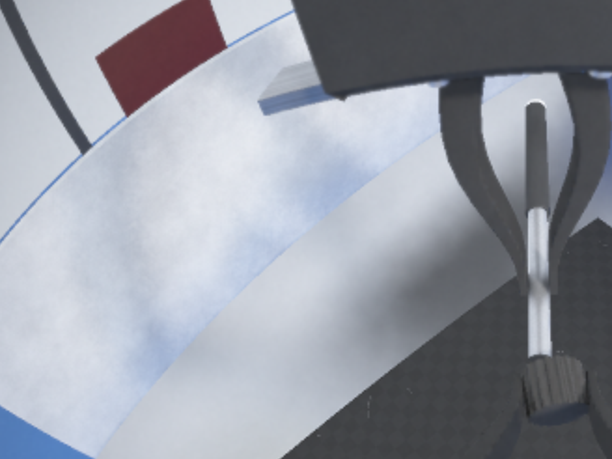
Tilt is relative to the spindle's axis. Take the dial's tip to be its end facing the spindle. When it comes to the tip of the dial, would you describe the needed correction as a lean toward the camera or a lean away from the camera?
Toward

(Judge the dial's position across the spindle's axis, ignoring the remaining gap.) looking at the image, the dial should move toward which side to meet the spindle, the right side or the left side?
the left side

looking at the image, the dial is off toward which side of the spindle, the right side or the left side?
the right side

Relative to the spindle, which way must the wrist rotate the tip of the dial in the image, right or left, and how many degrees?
Right, 8.2 degrees

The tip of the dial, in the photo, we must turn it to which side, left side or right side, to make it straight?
right
